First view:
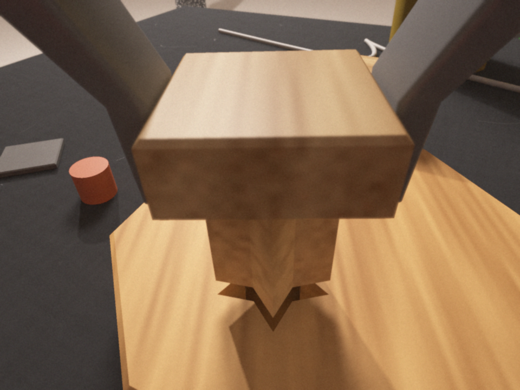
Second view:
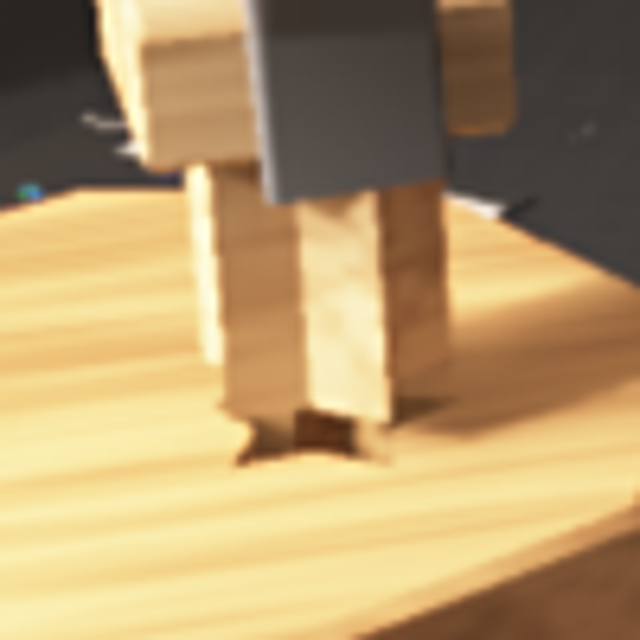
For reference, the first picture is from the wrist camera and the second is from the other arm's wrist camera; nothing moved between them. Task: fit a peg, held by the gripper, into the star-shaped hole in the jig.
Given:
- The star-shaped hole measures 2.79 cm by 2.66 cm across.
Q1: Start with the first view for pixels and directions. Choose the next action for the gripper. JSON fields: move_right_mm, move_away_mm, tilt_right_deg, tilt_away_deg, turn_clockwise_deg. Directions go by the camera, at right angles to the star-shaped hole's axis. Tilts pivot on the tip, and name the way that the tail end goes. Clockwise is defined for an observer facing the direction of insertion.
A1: {"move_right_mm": 0.0, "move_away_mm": 0.0, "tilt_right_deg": 0, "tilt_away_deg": 0, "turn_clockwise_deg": 0}
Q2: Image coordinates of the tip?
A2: (272, 266)
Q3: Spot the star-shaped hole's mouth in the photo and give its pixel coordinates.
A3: (272, 279)
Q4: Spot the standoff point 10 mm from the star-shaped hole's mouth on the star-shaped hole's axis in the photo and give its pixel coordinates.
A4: (272, 253)
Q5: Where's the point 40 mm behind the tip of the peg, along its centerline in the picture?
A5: (271, 121)
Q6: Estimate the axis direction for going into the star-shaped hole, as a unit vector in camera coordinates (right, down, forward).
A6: [0.03, 0.78, 0.63]
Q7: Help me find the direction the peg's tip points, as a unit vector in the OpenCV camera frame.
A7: [0.03, 0.78, 0.63]
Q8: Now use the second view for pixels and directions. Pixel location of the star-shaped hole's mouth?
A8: (326, 419)
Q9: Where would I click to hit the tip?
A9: (322, 374)
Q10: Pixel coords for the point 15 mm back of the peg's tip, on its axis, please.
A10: (313, 246)
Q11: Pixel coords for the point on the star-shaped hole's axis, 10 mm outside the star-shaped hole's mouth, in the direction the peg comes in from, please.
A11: (320, 335)
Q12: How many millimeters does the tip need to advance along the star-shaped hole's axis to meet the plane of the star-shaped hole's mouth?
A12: 5.4 mm
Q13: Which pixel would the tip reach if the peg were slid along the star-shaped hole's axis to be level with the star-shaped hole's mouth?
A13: (326, 419)
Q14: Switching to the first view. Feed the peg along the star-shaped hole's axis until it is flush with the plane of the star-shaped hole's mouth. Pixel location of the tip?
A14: (272, 279)
